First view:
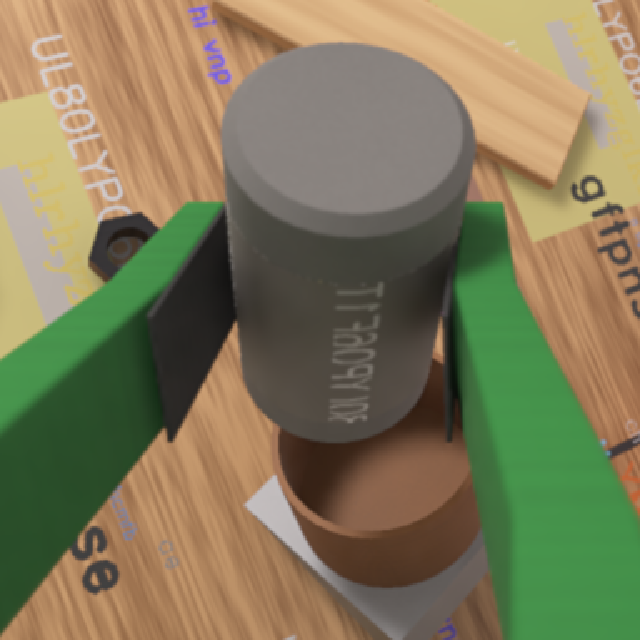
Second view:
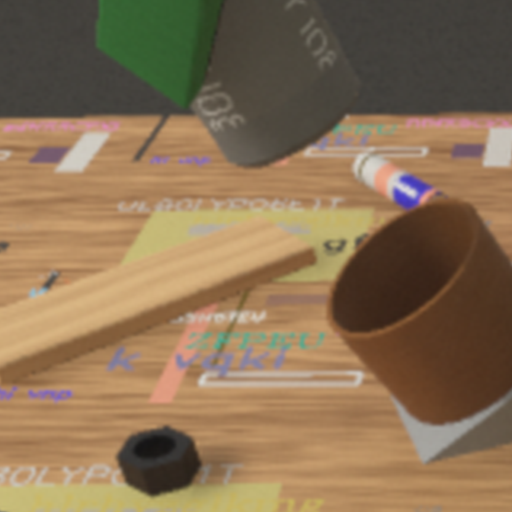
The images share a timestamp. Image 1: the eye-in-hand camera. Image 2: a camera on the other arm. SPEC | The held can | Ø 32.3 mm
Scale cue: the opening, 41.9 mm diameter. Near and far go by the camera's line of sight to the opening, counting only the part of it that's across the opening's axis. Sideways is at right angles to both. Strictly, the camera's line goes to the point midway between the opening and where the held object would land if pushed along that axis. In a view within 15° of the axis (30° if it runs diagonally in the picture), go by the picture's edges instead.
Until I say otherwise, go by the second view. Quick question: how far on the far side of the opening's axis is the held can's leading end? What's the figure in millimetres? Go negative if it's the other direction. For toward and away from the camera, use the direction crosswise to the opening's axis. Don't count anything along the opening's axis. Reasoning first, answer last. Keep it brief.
The second view: leading end at [298, 129], opening at [400, 266]
The first view: leading end at [336, 361], opening at [378, 433]
Let g be the gap along the axis, d the offset away from the second view's camera, and s the offset to the right in the second view
s ≈ 1.0 mm
In the second view it looks 33.5 mm out along the axis: 0.89 g + 0.46 d = 33.5
In the first view it looks -4.1 mm across the axis (right is positive): 0.79 d + 0.61 s = -4.1
Solving: g = 40.7 mm, d = -6.0 mm
=> -6.0

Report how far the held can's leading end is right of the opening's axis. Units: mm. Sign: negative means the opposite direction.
1.0

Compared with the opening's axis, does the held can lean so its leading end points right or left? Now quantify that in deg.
8° left

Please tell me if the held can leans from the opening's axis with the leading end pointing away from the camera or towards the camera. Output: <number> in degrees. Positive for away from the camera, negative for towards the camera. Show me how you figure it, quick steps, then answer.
Leading end at [298, 129]
20 mm back along its center line: [240, 34]
If it were straight, that would be at [231, 44]
The difference has a component of 3.4 px away from the camera
At about 1.72 px/mm, that's 3.4 / 1.72 = 2.0 mm
Its back end leans asin(2.0 / 20) = 6° that way, so its leading end points towards the camera
=> -6
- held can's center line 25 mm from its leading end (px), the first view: [341, 285]
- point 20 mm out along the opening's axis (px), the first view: [367, 389]
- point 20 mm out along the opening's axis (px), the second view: [348, 200]
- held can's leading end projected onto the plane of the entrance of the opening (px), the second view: [411, 273]
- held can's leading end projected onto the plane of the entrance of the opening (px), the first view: [364, 457]

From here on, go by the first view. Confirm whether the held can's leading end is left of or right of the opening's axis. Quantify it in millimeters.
4.1 mm left

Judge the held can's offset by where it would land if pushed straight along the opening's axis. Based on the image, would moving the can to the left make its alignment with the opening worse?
Yes
